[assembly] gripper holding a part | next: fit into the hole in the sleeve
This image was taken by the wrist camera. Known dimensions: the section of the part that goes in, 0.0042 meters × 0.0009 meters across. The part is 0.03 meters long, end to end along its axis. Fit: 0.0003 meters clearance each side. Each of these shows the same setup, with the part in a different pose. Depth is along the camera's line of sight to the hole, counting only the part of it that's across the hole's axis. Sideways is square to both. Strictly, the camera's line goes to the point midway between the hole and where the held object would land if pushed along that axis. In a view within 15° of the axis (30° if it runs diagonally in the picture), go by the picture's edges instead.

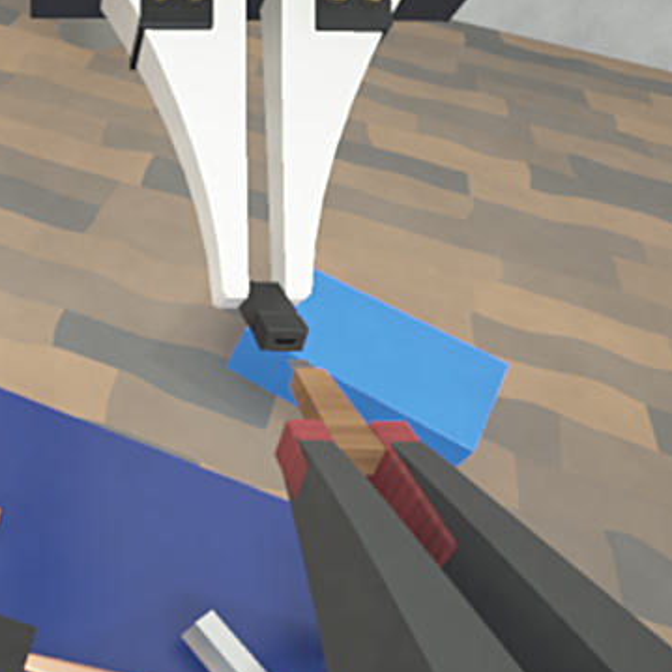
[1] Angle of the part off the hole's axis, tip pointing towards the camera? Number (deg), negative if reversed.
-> 0
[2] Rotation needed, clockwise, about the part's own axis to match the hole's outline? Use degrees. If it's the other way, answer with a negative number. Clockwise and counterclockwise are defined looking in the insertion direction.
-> 0
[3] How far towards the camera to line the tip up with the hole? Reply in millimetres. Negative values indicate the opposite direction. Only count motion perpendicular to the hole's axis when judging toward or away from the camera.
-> 0.0
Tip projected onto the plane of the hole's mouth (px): (285, 341)

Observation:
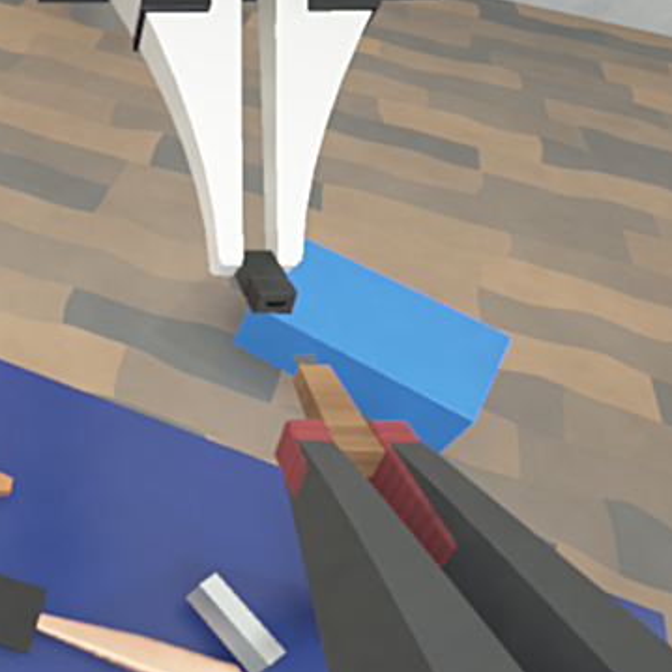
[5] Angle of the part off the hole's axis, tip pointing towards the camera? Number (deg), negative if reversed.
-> 1
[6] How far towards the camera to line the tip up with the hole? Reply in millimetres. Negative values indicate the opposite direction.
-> -1.1
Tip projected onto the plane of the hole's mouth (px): (271, 301)

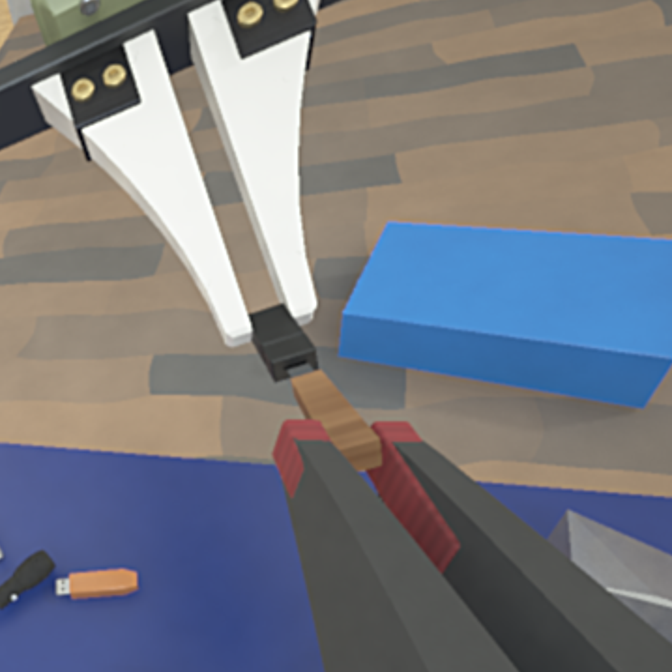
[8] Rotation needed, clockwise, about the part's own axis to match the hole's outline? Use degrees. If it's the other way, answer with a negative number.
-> 0
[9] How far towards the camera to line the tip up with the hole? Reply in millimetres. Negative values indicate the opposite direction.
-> 0.0
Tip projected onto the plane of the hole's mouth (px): (296, 365)

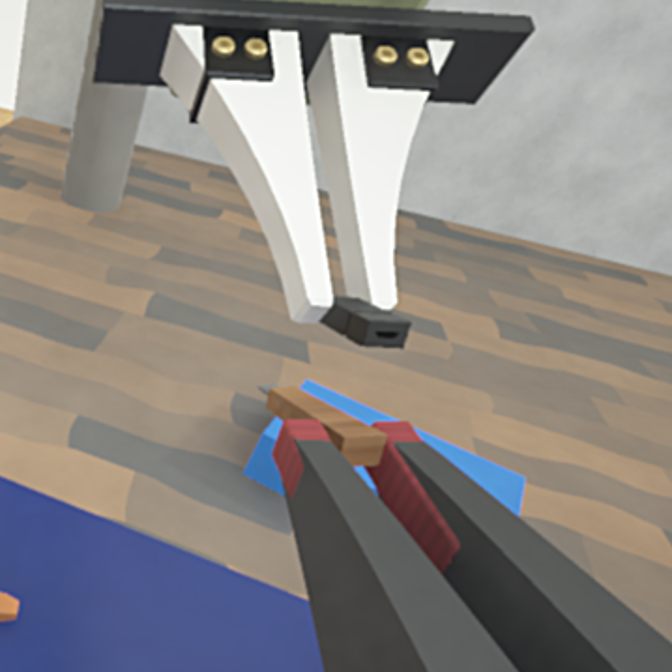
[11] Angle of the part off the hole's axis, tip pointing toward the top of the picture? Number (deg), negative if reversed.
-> 0
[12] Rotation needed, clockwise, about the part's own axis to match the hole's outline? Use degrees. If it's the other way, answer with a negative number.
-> 2
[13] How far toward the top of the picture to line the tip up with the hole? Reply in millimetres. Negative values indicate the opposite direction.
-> 10.6
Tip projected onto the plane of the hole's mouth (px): (265, 386)

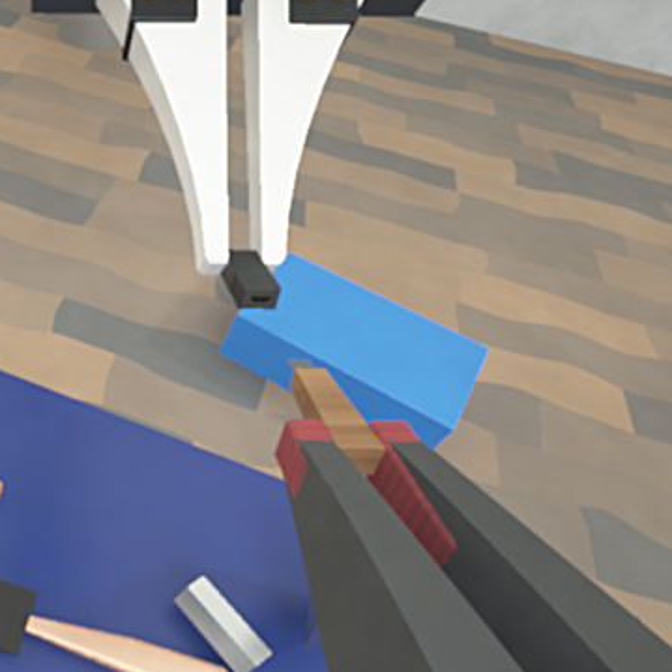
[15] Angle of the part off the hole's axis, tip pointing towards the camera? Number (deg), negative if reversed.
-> 0
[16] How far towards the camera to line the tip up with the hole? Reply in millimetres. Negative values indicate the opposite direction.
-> -0.1
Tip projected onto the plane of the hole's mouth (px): (260, 298)

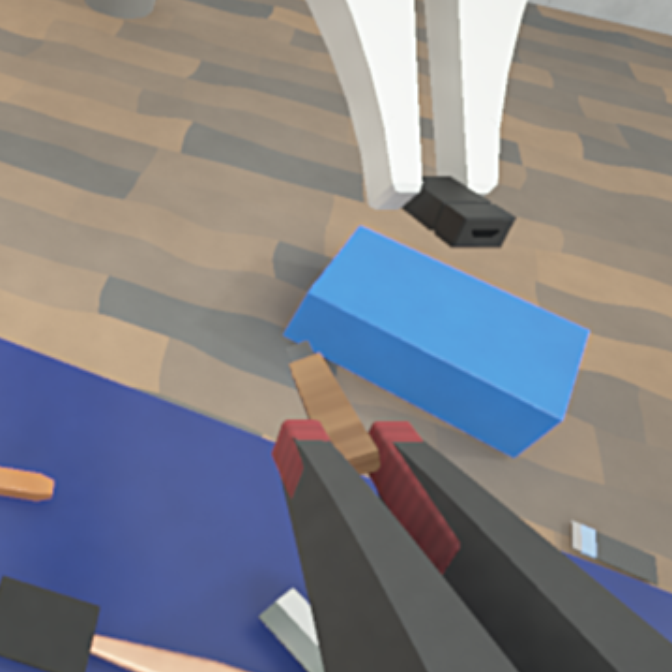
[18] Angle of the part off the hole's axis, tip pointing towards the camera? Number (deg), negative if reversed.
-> 8
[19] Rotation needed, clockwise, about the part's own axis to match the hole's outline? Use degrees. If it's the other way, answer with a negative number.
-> 28
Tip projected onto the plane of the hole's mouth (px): (296, 344)

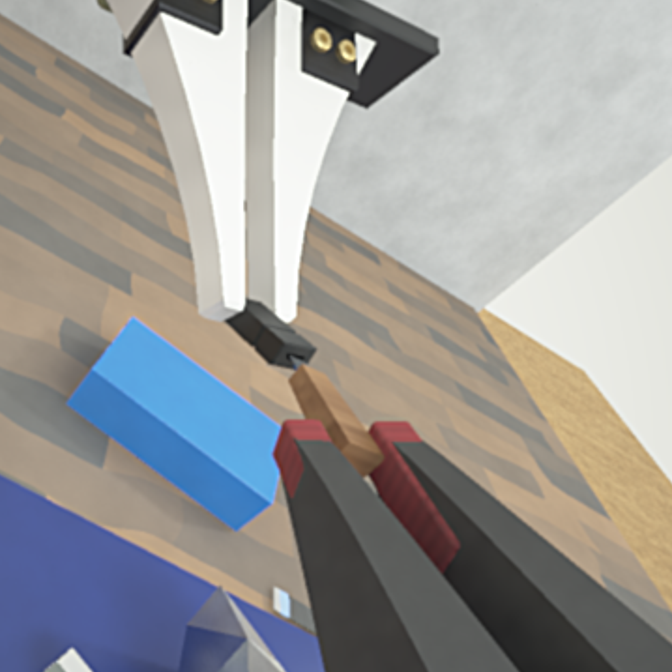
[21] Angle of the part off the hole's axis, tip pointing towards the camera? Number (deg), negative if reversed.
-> -9
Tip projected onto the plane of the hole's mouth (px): (294, 358)
